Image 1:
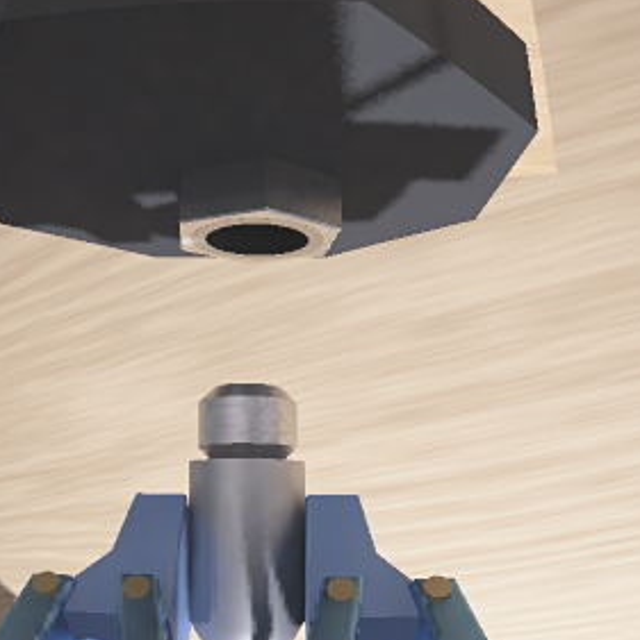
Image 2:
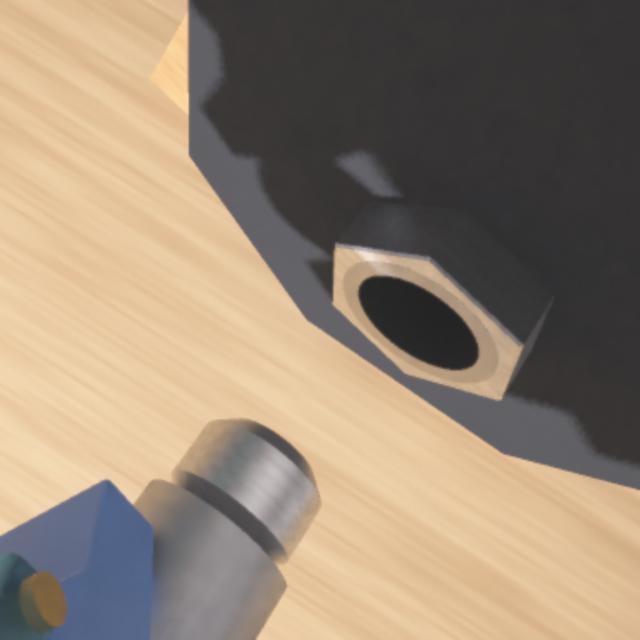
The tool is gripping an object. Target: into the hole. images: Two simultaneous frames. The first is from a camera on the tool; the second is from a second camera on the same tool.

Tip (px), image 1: [247, 389]
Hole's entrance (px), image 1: [257, 240]
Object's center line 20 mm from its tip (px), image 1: [247, 494]
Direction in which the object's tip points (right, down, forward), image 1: [0.00, -0.99, 0.17]
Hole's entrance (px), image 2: [416, 323]
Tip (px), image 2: [272, 450]
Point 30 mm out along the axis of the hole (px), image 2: [301, 485]
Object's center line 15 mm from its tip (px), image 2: [211, 541]
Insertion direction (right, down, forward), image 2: [0.63, -0.64, 0.43]
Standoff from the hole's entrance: 27.5 mm
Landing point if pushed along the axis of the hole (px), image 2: [376, 310]
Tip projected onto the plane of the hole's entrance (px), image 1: [250, 251]
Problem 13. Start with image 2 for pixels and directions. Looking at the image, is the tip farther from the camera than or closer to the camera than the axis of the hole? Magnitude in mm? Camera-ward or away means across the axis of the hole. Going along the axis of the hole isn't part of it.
4.1 mm farther
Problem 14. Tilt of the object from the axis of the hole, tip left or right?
Left
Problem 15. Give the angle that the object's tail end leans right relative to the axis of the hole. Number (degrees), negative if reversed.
2.6
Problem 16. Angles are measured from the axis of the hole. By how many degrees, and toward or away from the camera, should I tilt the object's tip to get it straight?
2.3 degrees, toward the camera.
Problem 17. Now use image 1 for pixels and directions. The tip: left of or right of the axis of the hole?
Left
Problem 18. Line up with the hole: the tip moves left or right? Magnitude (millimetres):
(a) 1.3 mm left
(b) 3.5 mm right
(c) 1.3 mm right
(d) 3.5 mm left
c
